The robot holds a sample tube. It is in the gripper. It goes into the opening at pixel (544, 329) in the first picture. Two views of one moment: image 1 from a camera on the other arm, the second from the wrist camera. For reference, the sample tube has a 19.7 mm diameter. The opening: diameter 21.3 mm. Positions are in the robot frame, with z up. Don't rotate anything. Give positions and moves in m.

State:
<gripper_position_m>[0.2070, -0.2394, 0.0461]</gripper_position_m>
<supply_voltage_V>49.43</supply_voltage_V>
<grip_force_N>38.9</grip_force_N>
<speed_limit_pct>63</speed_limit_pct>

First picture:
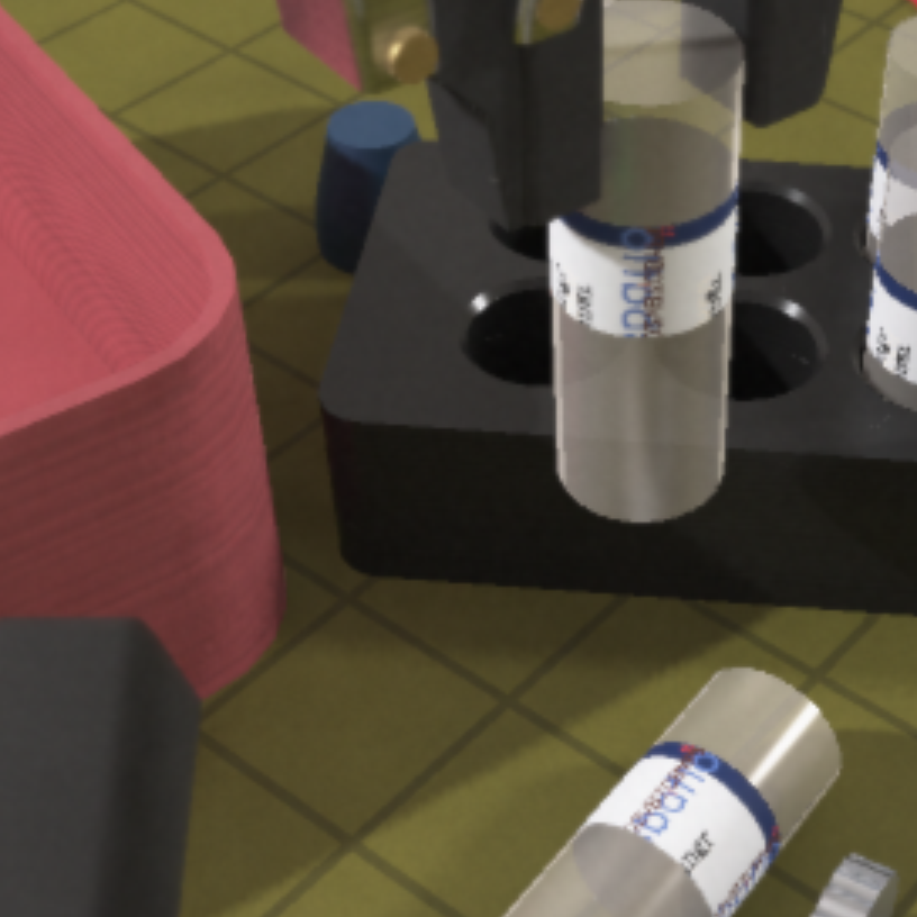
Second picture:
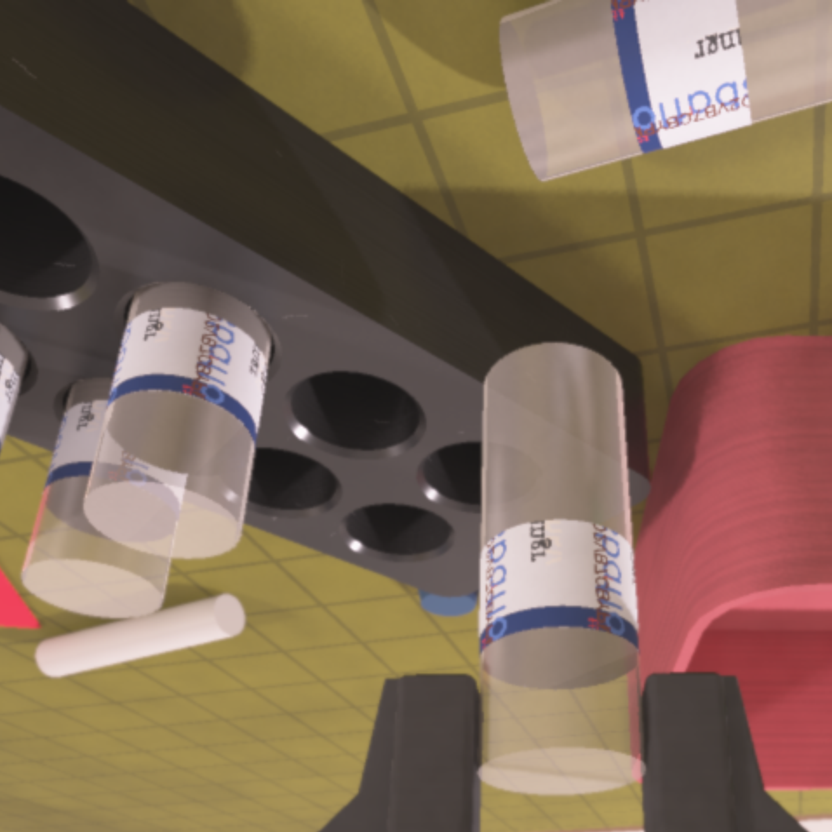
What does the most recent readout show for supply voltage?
49.43 V
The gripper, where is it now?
[0.2070, -0.2394, 0.0461]
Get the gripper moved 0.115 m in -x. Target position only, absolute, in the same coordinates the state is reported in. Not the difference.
[0.0920, -0.2394, 0.0461]
